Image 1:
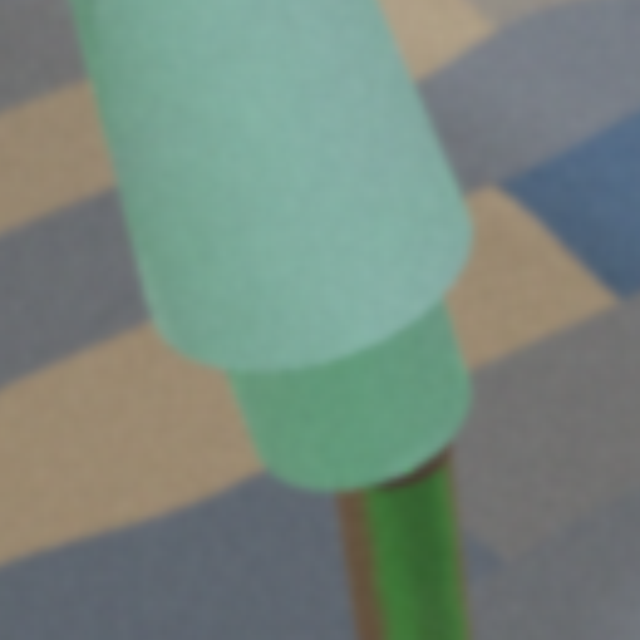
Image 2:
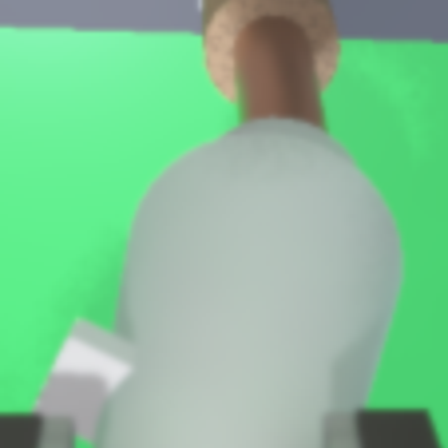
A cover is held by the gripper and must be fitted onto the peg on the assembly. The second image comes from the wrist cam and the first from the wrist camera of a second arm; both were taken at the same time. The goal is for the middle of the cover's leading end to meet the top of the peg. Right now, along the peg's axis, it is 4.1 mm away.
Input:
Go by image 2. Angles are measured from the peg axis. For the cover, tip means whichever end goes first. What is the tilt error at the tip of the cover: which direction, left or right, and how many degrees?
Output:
Right, 7°
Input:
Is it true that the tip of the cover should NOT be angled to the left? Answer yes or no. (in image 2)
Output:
no
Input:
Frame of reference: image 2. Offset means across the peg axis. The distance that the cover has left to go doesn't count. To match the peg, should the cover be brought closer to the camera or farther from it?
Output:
Farther
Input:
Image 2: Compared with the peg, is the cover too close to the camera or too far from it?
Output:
Too close
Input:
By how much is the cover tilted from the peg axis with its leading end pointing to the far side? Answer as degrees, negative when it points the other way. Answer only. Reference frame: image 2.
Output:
5
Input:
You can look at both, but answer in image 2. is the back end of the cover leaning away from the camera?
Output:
no
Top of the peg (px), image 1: (390, 449)
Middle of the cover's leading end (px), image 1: (362, 415)
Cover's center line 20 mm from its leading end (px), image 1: (298, 227)
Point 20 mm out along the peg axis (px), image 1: (365, 257)
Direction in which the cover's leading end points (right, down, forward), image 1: [0.19, 0.74, 0.64]
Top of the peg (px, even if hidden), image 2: (291, 192)
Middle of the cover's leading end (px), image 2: (277, 201)
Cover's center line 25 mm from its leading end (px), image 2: (254, 300)
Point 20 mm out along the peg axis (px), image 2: (304, 279)
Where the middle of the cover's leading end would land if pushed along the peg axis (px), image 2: (275, 185)
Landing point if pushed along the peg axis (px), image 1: (367, 453)
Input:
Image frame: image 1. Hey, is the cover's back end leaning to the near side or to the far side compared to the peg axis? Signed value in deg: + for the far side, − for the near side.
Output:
-1
